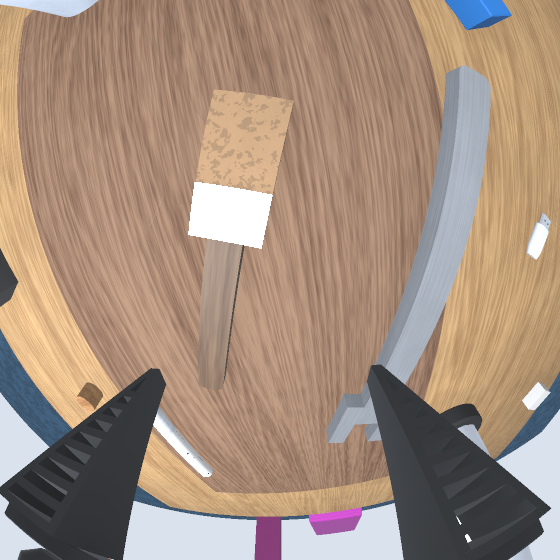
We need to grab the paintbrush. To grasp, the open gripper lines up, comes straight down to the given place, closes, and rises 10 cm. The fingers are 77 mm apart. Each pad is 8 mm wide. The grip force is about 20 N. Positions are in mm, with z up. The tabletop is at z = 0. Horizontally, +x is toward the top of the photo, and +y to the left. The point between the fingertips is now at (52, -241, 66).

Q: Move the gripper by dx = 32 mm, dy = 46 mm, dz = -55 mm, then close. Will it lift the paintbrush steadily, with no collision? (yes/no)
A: no

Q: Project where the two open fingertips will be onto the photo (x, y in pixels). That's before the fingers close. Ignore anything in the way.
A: (118, 253) and (250, 242)
